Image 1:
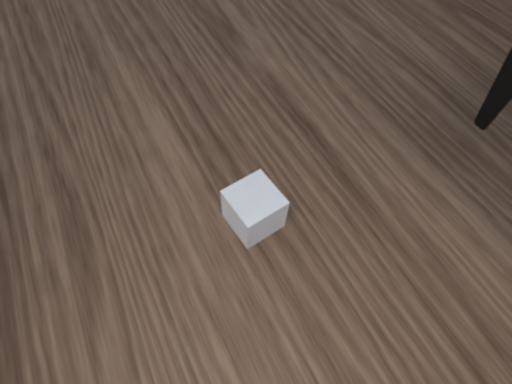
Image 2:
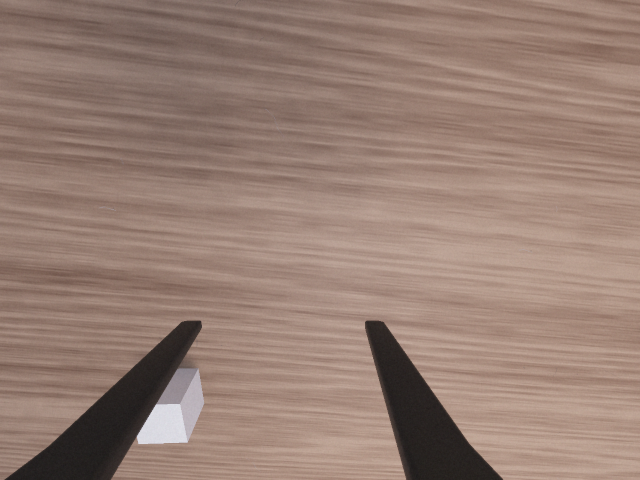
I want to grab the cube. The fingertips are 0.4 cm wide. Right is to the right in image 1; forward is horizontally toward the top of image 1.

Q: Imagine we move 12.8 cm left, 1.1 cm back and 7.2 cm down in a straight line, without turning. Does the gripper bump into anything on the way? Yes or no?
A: Yes
